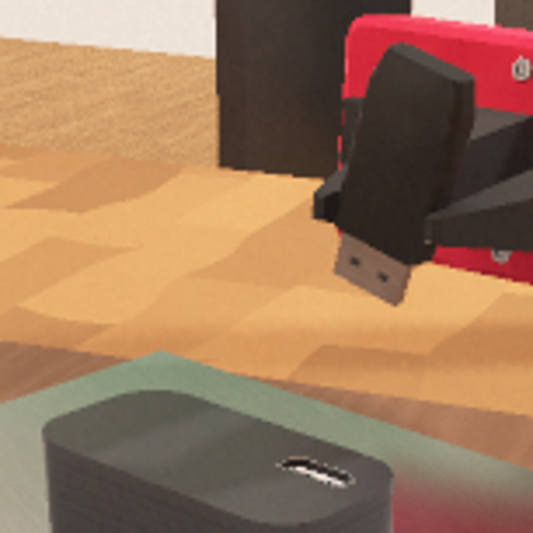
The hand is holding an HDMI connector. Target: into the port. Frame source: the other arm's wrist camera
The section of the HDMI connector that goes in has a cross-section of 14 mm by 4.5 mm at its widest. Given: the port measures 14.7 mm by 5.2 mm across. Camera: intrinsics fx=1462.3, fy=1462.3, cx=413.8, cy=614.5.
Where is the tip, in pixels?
(369, 287)
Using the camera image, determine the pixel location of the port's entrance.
(318, 471)
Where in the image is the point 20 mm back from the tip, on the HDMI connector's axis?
(398, 184)
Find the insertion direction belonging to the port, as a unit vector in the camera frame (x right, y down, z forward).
[-0.04, 0.87, 0.49]
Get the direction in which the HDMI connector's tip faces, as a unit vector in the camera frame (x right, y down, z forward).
[-0.26, 0.75, 0.60]
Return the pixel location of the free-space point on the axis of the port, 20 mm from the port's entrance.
(319, 367)
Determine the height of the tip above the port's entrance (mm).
31
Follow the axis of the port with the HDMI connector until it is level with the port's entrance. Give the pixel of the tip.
(365, 447)
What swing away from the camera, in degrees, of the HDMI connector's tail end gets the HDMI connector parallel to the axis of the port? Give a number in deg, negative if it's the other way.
+10
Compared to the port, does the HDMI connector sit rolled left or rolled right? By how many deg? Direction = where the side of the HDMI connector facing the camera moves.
6° right
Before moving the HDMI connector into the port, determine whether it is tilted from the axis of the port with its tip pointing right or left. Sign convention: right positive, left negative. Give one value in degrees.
-13
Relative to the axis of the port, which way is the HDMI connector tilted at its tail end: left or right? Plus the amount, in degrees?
13° right
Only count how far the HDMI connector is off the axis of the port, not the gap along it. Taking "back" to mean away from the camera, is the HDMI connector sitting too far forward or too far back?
too far back
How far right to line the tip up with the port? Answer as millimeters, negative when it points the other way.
-9
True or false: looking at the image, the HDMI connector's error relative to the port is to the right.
True
